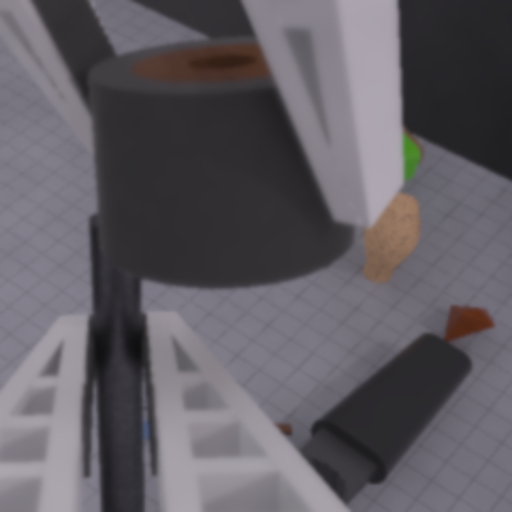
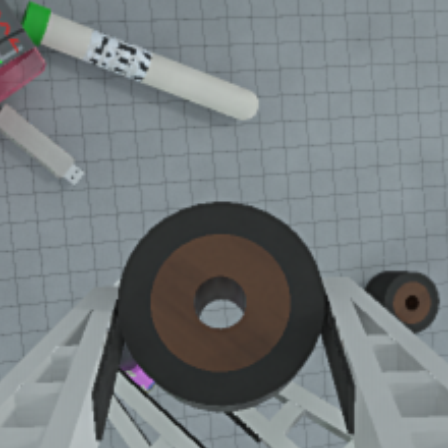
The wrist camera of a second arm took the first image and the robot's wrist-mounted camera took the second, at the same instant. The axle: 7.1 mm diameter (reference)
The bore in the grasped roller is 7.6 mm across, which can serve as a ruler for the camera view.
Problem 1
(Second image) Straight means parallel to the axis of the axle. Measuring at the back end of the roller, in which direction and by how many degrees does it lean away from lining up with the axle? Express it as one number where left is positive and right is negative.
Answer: +2°

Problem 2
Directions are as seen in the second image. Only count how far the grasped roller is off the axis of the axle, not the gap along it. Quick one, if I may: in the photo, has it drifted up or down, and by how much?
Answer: Down, 1 mm
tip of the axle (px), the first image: x=114, y=218
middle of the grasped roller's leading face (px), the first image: x=224, y=242
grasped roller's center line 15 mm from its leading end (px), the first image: x=222, y=118
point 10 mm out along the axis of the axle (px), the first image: x=112, y=147
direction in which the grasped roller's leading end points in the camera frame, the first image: [0.10, 0.89, 0.44]
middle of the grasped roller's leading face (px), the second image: x=221, y=322
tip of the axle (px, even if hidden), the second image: x=100, y=318
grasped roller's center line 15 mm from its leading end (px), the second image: x=220, y=308
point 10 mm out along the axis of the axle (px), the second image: x=94, y=309
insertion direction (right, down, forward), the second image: [0.07, 0.15, 0.99]
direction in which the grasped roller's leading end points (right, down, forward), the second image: [0.11, 0.15, 0.98]
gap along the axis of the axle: 2 mm
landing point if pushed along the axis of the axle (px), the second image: x=221, y=324
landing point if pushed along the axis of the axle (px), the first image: x=223, y=260
